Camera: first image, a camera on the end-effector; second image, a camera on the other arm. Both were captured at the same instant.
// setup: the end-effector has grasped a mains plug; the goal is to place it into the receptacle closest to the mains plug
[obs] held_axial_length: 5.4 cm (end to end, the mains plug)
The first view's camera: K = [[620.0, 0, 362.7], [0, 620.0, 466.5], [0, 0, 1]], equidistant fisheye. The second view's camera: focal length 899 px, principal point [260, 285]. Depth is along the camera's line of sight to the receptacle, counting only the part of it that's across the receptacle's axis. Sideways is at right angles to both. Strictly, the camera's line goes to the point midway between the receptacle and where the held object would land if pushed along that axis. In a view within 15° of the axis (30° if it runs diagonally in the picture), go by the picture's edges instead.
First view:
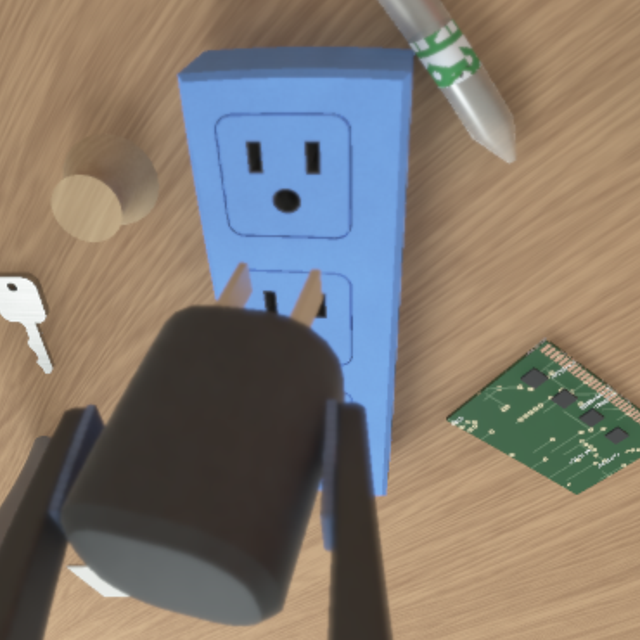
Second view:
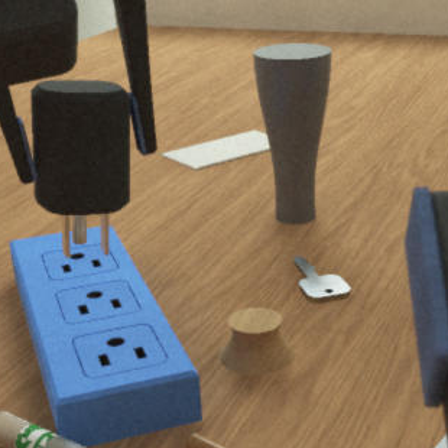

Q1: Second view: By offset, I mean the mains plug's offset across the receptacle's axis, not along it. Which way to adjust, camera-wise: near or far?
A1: Near.

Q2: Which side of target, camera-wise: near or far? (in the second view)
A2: Far.

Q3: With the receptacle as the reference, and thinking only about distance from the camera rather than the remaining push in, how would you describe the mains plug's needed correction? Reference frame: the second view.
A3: Closer to the camera

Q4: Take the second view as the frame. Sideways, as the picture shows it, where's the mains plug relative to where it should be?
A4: Too far left

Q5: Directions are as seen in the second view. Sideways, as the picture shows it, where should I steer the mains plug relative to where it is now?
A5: Further right

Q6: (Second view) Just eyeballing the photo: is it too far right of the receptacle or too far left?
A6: It's too far left.

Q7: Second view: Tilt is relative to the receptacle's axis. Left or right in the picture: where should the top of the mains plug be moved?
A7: Left

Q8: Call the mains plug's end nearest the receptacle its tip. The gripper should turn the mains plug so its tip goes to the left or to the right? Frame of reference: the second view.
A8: So the tip goes to the right.

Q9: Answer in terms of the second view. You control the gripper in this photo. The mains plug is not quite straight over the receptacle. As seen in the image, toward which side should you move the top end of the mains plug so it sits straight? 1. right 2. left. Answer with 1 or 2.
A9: 2

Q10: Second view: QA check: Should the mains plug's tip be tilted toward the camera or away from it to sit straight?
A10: The tip should be tilted 3° away from the camera.

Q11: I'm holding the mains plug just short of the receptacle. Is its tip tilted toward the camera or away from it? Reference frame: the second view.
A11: Toward the camera.
